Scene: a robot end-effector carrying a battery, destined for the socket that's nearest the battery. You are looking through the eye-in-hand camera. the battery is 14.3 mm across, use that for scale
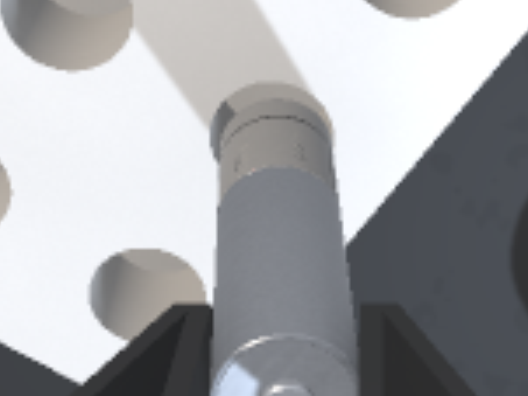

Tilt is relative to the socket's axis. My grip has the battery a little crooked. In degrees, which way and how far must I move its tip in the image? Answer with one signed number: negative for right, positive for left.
-3°

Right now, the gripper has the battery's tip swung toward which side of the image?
Left

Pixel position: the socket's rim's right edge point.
(334, 142)

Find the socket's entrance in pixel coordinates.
(272, 138)

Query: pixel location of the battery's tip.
(276, 147)

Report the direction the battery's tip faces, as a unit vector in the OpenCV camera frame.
[-0.09, -0.46, 0.88]

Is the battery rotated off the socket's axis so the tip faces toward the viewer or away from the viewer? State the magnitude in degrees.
0 degrees

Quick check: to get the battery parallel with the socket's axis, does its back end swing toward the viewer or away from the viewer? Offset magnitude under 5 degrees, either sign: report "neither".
neither
